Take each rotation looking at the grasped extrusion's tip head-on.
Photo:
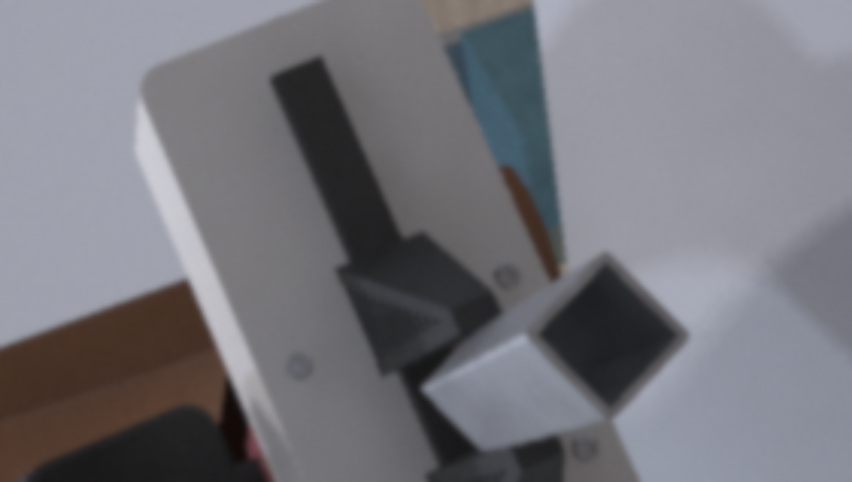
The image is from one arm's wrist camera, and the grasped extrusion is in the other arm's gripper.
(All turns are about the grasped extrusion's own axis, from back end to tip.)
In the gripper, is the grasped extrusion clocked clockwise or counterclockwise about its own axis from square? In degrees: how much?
counterclockwise, 21°

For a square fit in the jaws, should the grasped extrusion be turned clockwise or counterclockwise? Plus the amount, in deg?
clockwise, 21°
